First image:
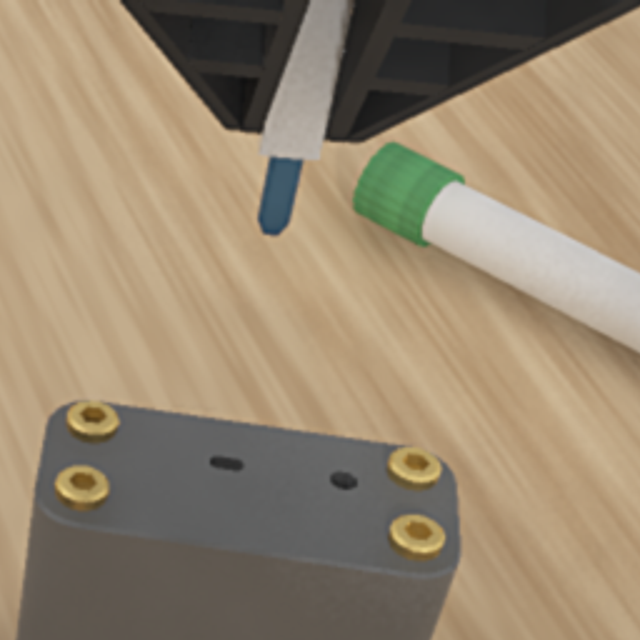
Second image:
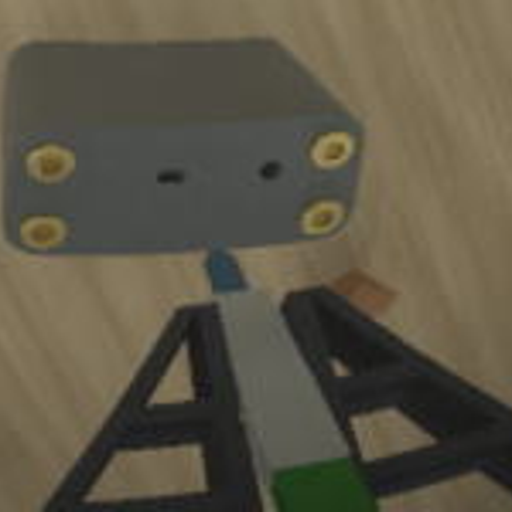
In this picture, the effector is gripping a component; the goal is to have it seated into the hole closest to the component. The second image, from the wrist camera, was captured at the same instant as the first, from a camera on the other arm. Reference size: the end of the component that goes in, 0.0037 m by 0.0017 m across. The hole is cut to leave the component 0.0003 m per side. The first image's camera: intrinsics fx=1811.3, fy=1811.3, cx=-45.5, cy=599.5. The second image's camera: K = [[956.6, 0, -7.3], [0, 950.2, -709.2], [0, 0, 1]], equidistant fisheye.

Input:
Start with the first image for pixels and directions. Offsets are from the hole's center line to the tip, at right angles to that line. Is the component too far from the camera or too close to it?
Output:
Too far from the camera, by 4.2 mm.
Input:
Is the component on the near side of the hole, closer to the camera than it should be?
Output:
No
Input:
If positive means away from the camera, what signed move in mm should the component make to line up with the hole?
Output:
-4.2 mm
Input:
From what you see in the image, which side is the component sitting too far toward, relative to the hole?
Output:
The left
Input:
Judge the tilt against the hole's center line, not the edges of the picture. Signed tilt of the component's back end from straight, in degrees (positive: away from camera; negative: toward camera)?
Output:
-2°
